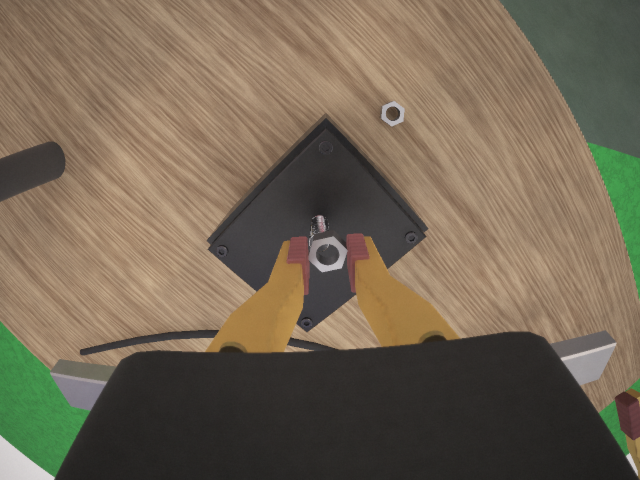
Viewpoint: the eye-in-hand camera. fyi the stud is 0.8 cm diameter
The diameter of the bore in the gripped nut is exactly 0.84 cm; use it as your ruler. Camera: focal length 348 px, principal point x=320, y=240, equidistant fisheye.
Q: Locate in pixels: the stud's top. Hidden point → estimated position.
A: x=319, y=243

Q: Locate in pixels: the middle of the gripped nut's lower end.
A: x=327, y=247

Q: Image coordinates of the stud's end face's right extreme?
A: x=329, y=243

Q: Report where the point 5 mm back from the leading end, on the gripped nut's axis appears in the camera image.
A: x=327, y=252

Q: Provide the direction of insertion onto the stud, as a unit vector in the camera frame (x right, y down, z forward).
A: [0.01, -0.40, 0.92]

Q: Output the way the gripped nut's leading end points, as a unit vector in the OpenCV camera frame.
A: [0.04, -0.38, 0.92]

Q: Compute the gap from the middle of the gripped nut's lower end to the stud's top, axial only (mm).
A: 2.2

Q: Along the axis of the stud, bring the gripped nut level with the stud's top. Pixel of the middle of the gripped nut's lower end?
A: x=327, y=244

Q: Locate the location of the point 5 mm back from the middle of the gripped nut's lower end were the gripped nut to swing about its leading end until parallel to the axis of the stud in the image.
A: x=328, y=252

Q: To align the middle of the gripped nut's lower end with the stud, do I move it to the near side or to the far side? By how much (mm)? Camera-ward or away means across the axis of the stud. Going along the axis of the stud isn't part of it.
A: 0.7 mm to the near side

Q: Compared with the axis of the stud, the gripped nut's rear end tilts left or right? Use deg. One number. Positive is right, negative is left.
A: -2
